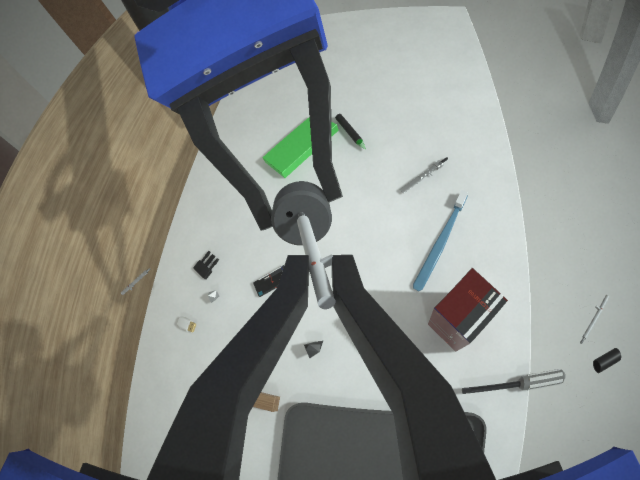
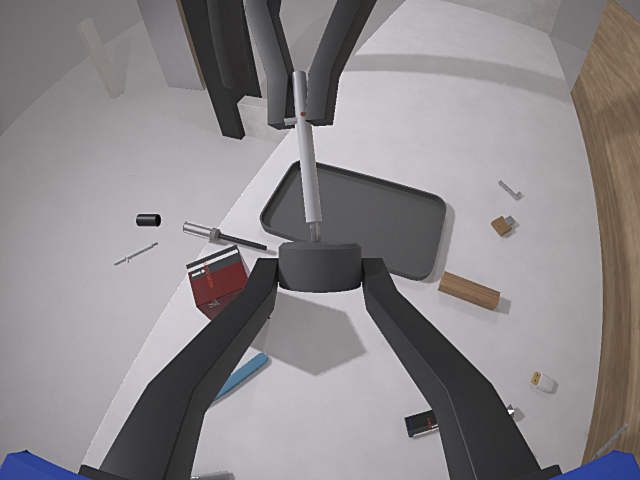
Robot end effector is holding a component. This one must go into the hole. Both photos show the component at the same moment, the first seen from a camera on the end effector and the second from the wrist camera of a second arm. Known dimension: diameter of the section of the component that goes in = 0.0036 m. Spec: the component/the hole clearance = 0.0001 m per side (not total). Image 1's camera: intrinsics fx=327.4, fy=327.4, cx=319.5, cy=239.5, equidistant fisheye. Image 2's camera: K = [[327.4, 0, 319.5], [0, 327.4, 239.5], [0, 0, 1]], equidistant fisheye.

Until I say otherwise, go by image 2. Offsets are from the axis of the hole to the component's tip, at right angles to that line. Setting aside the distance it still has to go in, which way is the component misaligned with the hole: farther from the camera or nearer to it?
Farther
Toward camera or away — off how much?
2.6 mm away from the camera.
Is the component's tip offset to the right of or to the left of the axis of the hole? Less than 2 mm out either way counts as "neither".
left
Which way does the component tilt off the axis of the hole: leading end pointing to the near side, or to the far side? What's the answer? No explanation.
near side
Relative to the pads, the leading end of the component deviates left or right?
right
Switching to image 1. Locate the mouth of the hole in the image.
[289, 214]
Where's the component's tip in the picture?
[301, 214]
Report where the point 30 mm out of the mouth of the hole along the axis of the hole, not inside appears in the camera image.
[287, 241]
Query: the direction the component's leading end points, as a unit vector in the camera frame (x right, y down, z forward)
[-0.17, -0.48, 0.86]
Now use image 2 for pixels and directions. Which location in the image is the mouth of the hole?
[331, 243]
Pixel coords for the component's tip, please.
[316, 242]
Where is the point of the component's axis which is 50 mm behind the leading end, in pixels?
[303, 122]
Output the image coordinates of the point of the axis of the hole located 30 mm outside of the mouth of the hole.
[331, 166]
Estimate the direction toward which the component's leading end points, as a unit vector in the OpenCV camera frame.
[0.11, 0.99, -0.02]
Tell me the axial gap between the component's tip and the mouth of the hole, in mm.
0.3 mm
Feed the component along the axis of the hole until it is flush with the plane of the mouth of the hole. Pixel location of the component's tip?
[316, 243]
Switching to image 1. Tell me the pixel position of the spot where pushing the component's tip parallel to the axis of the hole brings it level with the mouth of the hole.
[301, 214]
